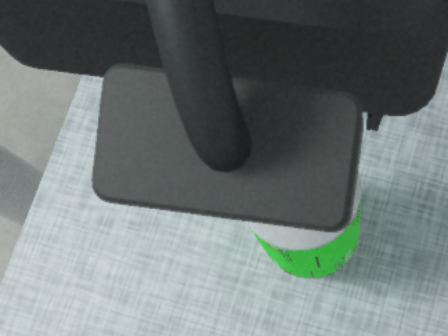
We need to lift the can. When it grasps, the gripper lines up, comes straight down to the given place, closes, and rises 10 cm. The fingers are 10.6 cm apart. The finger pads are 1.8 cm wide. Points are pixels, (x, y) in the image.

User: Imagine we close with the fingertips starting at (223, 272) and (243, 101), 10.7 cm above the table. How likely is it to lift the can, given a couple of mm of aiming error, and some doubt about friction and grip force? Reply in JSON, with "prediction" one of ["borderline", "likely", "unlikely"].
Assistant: {"prediction": "unlikely"}
